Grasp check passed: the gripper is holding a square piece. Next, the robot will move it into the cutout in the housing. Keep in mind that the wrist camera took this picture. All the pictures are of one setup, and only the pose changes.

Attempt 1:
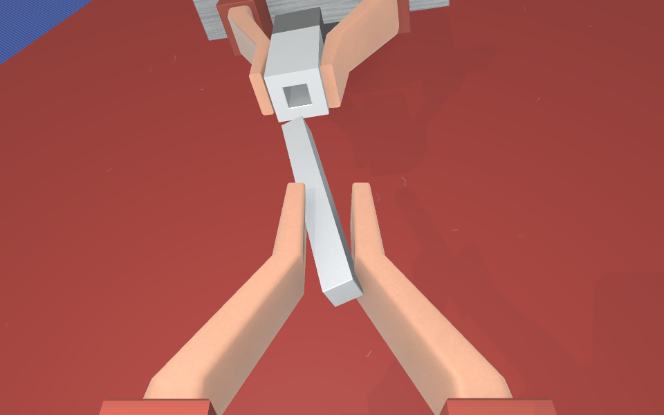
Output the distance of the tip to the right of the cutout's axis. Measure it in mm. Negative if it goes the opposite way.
0.5
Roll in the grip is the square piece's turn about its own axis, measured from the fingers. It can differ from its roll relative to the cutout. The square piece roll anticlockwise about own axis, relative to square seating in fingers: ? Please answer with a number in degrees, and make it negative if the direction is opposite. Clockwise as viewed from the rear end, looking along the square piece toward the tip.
23.3
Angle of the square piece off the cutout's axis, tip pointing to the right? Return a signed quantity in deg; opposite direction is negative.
-11.6
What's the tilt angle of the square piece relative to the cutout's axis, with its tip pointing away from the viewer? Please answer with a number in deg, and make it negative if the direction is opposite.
4.2
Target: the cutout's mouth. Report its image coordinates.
(297, 96)
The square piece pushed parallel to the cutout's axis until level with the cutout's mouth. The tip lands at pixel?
(298, 100)
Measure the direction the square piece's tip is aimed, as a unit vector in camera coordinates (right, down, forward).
[-0.21, -0.68, 0.71]

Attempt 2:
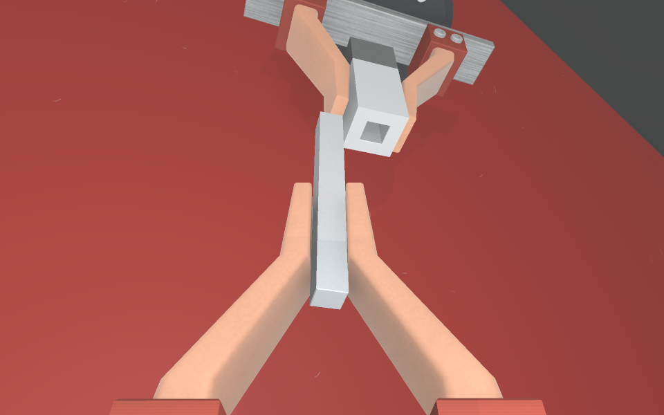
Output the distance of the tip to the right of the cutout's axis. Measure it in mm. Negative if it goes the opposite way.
-14.7
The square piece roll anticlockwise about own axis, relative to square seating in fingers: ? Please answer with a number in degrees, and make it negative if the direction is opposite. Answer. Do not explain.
-13.2
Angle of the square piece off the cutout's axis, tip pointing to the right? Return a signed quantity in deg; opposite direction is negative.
1.3
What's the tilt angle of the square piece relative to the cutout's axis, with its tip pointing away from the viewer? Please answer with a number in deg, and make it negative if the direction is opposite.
1.8
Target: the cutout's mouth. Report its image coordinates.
(374, 133)
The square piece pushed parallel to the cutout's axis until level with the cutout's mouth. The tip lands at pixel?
(328, 106)
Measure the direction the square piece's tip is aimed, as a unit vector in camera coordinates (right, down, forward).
[0.00, -0.72, 0.69]

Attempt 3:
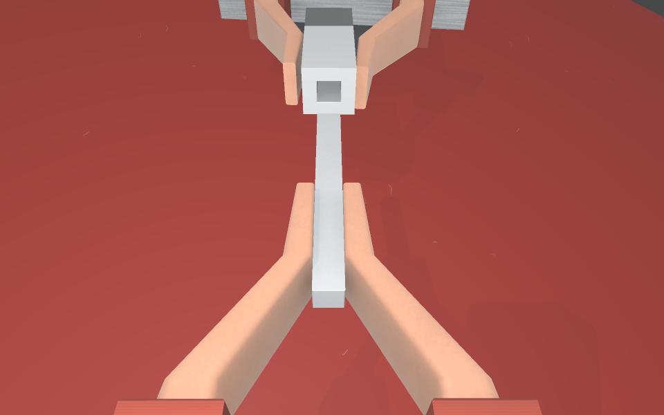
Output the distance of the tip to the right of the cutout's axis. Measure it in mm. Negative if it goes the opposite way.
0.0
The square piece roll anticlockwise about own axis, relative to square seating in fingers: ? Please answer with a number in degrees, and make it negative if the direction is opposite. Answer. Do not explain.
0.0
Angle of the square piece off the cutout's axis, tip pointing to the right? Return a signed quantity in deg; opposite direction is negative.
0.0
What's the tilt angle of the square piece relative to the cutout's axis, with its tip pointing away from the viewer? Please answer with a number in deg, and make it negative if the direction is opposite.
0.0
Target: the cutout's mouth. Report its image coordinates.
(328, 92)
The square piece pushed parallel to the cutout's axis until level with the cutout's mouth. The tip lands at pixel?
(328, 92)
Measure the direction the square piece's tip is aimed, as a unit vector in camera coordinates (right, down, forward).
[0.00, -0.72, 0.69]
